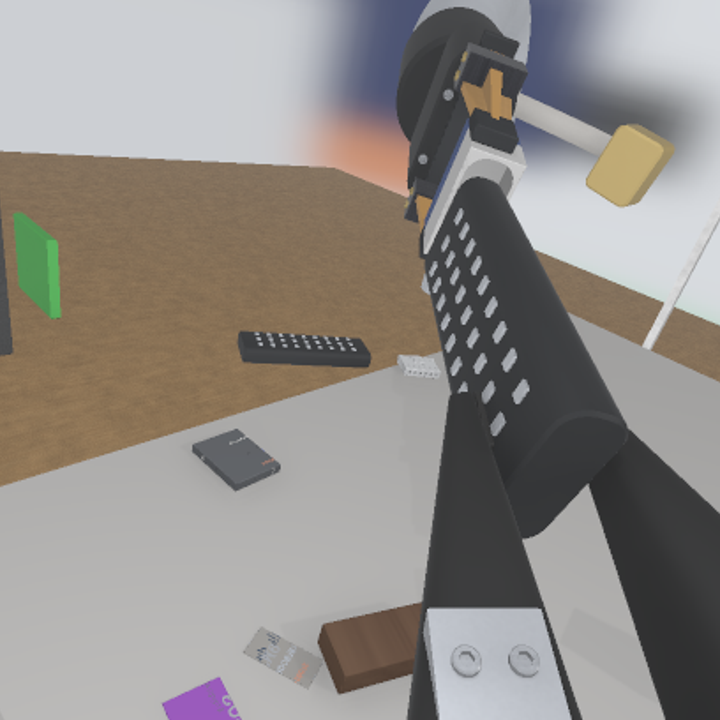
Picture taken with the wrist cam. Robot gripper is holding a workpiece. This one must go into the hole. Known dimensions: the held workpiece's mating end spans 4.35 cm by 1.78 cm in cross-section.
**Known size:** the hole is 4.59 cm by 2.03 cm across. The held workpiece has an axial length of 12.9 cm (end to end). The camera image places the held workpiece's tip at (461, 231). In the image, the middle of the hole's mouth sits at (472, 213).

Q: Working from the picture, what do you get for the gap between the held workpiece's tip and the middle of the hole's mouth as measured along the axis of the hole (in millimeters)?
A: 21 mm
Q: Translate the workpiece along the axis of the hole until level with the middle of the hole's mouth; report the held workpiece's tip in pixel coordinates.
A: (459, 206)
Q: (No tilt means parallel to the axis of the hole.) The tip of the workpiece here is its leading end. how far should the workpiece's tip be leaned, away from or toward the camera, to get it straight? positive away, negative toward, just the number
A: -2°
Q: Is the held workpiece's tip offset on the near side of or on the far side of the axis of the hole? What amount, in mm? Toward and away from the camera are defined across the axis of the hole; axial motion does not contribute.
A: Near side, 4 mm
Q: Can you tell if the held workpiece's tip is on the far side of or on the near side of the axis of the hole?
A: Near side
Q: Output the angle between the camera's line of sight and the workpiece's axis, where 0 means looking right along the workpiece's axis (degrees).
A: 27°
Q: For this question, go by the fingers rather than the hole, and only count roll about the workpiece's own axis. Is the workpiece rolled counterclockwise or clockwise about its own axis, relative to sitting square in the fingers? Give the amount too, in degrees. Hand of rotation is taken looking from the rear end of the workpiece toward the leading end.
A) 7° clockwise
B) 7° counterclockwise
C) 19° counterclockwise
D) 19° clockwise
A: D
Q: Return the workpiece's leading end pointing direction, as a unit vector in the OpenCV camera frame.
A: [0.00, -0.65, 0.76]
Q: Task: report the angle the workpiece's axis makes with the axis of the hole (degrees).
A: 7°
